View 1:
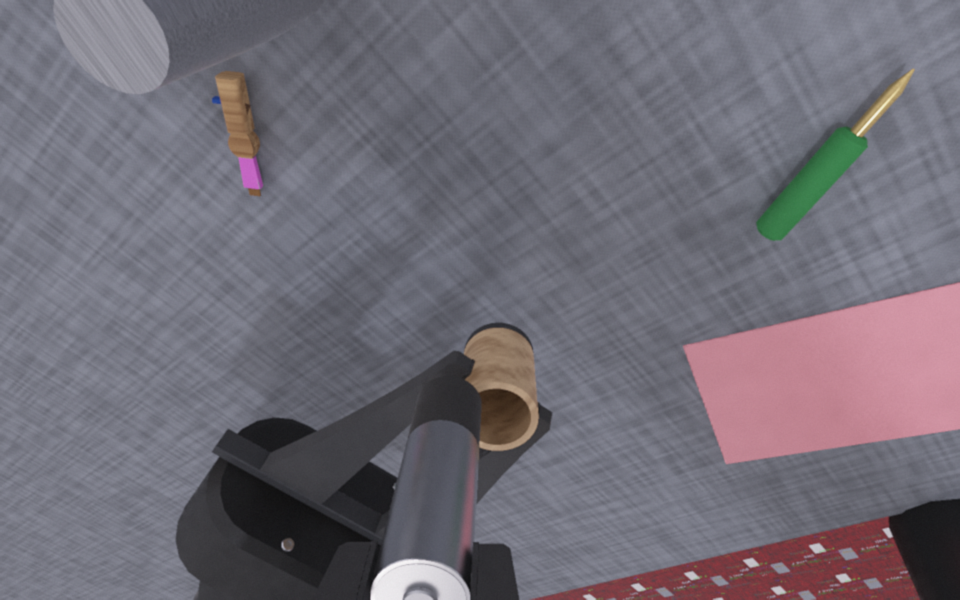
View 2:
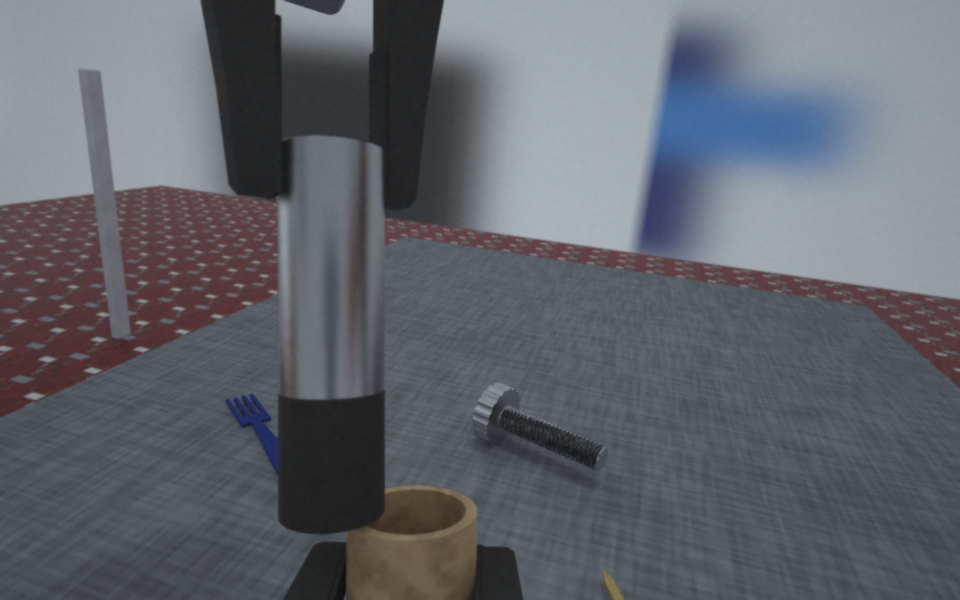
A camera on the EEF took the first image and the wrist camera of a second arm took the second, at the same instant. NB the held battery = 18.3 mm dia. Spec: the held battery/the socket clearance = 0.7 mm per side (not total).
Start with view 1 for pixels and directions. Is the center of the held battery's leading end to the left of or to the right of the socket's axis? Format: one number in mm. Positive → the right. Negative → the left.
-13.8
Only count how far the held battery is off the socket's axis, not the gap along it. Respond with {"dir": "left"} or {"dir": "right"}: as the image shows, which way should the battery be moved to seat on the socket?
{"dir": "right"}
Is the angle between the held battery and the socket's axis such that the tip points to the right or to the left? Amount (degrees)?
1° left
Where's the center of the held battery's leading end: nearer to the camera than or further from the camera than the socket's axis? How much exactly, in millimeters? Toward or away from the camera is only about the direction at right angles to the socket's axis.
3.7 mm nearer
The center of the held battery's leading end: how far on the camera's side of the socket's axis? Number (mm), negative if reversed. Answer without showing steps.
3.7
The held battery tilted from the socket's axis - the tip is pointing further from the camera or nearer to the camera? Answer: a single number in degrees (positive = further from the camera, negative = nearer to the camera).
3
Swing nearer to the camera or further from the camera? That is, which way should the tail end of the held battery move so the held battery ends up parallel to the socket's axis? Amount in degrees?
3° further
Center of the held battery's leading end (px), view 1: [449, 403]
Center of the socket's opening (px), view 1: [496, 417]
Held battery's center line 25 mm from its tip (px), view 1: [441, 458]
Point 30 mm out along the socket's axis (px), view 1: [494, 492]
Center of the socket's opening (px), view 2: [412, 510]
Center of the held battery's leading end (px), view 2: [332, 514]
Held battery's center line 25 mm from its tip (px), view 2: [332, 374]
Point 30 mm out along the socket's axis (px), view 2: [414, 348]
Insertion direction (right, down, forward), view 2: [-0.02, 1.00, 0.06]
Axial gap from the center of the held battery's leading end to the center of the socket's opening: 0.6 mm
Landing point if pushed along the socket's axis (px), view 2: [332, 517]
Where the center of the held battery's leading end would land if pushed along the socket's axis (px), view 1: [449, 402]
